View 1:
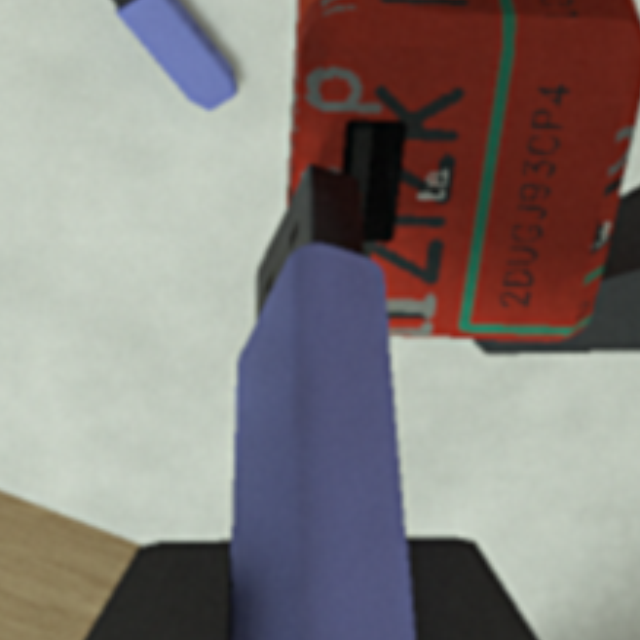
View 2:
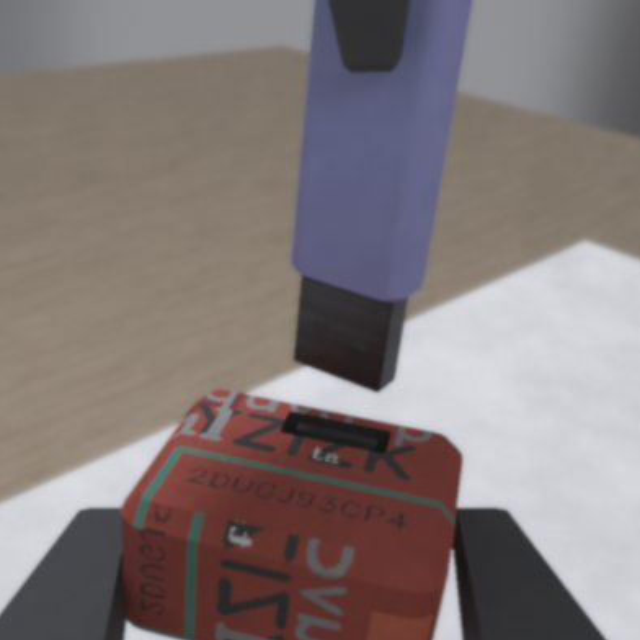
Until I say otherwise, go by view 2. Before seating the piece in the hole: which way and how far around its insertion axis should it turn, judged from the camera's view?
counterclockwise 19°
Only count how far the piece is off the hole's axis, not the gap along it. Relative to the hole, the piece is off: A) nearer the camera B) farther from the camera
B
